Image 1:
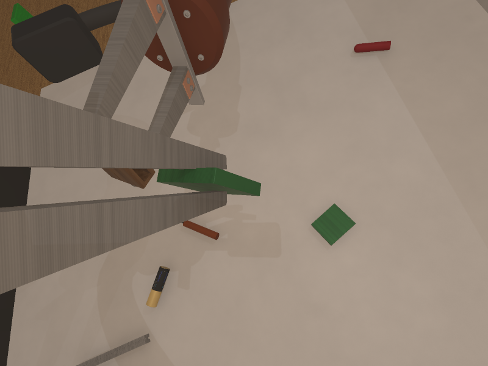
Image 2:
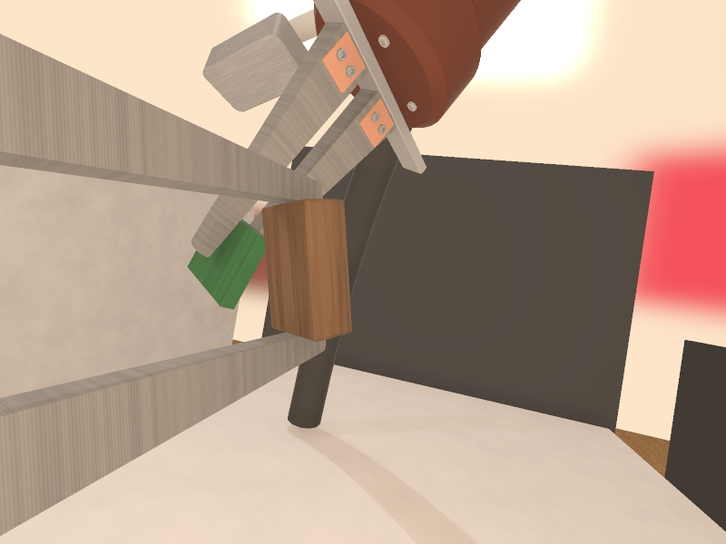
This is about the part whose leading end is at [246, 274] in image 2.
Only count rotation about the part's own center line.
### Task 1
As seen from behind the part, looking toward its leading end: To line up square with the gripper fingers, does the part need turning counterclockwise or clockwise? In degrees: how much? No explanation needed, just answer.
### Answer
13 degrees counterclockwise
